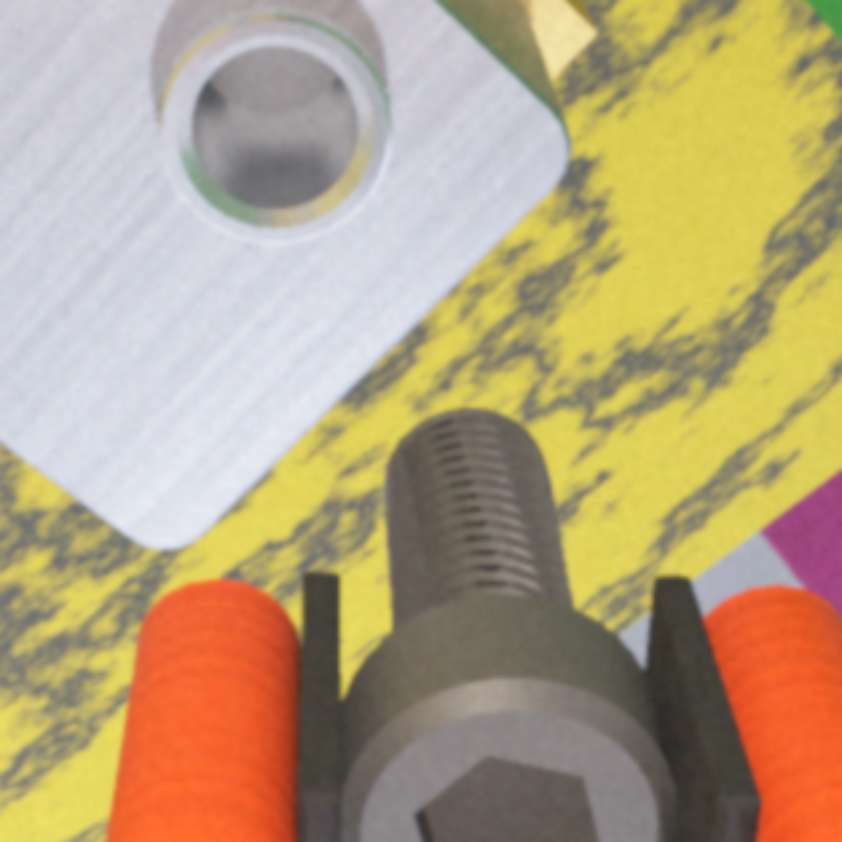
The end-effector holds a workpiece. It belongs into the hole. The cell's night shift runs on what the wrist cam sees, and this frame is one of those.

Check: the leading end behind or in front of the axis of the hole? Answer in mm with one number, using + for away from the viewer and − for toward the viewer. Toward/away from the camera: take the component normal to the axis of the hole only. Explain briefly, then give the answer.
Leading end at (466, 480), hole at (275, 134)
Gap along the axis ≈ 31.7 mm
Pushed straight in, it lands at (433, 291)
Its miss has a component of 174.9 px away from the viewer
Scale that way ≈ 11.74 px/mm
Offset = 174.9 / 11.74 = 14.9 mm
So: 14.9
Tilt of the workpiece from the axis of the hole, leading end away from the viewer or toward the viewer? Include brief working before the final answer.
If it were straight, the workpiece would be seen about 30° from end-on
It's seen about 27° from end-on
Its back end leans 30 - 27 = 3° toward the viewer, so its leading end points away from the viewer
So: away
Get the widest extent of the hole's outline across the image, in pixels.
168 px
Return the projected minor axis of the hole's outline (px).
163 px
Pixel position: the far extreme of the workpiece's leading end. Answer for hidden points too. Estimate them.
(472, 550)
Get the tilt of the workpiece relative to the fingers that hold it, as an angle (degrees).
2°
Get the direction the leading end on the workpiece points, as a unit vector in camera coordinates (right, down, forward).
[0.00, -0.56, 0.83]
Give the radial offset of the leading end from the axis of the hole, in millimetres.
18.7 mm
